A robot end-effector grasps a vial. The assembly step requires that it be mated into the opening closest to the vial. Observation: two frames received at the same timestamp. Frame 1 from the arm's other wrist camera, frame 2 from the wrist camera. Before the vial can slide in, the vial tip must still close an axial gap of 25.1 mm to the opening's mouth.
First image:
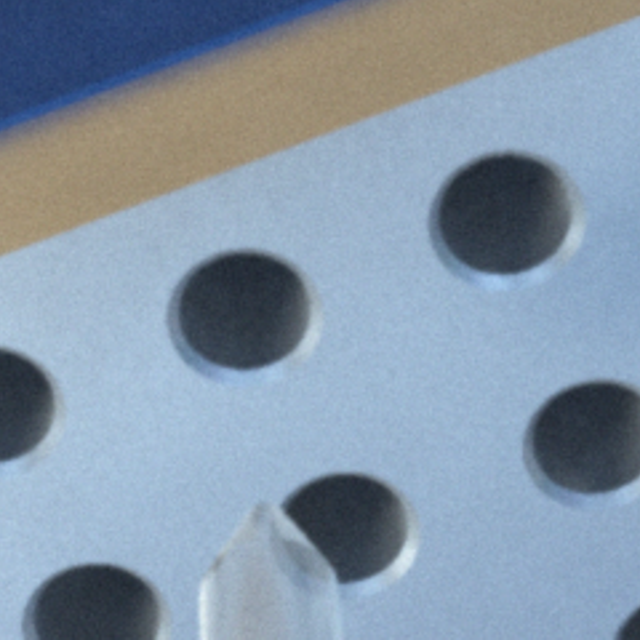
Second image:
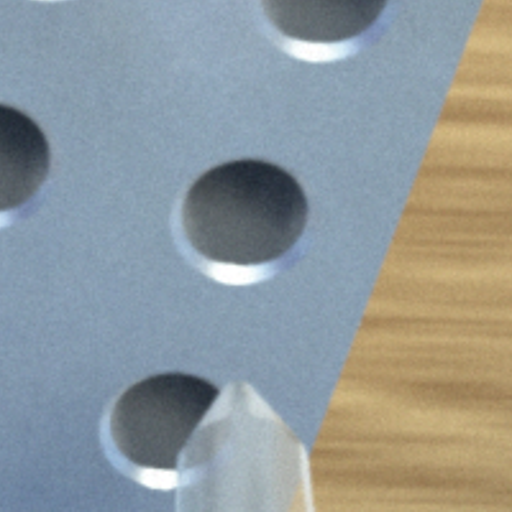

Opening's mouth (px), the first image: (245, 318)
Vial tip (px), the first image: (265, 515)
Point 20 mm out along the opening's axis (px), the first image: (251, 450)
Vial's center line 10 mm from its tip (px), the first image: (269, 603)
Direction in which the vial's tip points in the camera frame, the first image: [-0.05, -0.35, 0.93]
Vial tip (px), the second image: (237, 394)
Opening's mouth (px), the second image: (245, 220)
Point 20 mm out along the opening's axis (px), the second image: (263, 359)
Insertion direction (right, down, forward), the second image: [-0.08, -0.37, 0.93]
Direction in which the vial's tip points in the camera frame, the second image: [-0.05, -0.35, 0.93]
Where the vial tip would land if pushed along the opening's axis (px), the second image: (218, 214)
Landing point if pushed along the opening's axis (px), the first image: (256, 341)

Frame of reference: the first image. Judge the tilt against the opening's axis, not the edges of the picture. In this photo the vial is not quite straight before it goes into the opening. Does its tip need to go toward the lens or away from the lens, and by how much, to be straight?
Away from the lens, 2°

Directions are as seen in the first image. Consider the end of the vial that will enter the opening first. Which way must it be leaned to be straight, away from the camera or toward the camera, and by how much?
Away from the camera, 2°

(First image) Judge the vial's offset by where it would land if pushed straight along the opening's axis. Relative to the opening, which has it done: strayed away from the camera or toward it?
away

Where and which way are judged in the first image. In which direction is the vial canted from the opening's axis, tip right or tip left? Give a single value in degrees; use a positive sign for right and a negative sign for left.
0
